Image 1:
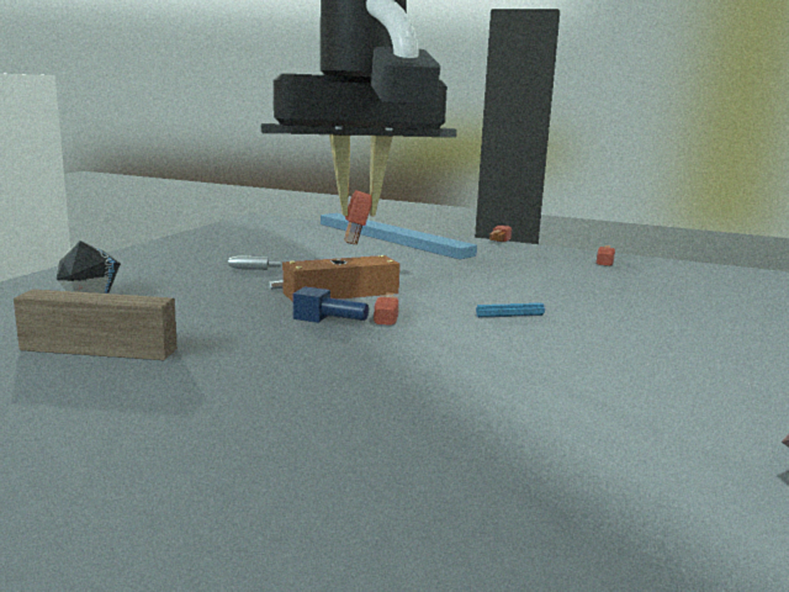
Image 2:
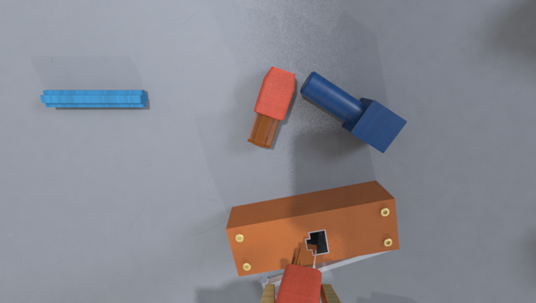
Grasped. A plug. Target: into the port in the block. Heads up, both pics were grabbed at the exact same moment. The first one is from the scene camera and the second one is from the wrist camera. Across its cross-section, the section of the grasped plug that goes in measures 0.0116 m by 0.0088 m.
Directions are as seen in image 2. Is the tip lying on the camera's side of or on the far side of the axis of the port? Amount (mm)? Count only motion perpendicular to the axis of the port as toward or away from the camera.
camera's side, 5.8 mm

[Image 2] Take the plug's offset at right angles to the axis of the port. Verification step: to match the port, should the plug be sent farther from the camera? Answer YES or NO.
YES

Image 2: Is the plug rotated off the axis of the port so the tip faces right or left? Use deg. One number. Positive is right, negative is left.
16

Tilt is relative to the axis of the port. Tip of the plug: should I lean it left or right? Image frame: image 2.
Left.

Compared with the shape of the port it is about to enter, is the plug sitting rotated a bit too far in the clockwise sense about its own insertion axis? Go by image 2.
Yes

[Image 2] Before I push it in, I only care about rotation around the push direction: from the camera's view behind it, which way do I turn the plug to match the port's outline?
Counterclockwise
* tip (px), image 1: [349, 242]
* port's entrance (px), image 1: [337, 262]
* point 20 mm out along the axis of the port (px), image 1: [338, 234]
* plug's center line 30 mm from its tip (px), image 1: [360, 202]
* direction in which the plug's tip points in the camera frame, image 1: [-0.28, 0.95, 0.16]
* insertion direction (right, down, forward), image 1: [-0.04, 0.96, 0.28]
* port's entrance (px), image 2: [318, 242]
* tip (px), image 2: [308, 255]
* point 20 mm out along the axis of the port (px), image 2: [327, 271]
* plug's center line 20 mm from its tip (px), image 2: [300, 291]
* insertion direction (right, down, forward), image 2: [0.00, -0.26, 0.96]
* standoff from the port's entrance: 15.1 mm
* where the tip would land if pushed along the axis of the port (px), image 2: [303, 235]
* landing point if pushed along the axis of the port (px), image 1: [348, 263]
